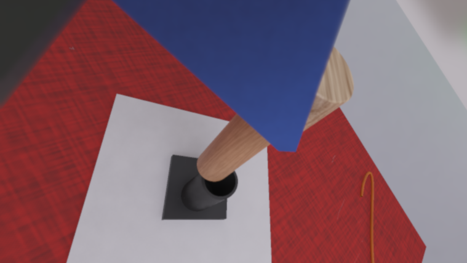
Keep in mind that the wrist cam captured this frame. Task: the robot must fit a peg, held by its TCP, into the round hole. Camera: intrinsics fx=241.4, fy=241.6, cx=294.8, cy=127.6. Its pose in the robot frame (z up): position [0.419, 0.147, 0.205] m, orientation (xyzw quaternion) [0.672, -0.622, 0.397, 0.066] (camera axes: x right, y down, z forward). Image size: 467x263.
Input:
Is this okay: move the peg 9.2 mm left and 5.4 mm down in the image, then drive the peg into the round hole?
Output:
Not yet. That move goes the wrong way. Swing the peg's back end 3 degrees right, pivoting on its tip. Shift the peg 9.2 mm right and 5.4 mm down in the image. Then push it straight in.
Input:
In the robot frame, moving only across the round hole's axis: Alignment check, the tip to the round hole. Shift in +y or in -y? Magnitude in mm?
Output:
8.6 mm -y
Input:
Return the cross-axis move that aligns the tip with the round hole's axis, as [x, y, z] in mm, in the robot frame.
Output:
[-6.4, -8.6, 0.0]
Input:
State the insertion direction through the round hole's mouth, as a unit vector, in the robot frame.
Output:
[0.00, 0.00, -1.00]
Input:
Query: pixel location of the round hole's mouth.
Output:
[220, 180]
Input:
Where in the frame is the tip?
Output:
[213, 165]
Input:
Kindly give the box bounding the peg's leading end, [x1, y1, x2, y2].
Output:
[198, 151, 227, 179]
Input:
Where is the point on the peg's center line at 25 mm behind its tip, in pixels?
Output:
[228, 151]
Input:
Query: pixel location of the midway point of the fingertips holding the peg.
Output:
[292, 104]
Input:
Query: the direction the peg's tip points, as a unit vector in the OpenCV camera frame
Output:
[-0.58, 0.42, 0.70]
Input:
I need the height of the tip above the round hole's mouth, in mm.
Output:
8.3
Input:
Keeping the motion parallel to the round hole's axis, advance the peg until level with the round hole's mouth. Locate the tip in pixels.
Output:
[208, 169]
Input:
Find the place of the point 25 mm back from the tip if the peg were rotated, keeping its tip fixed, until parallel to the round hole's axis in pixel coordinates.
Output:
[230, 152]
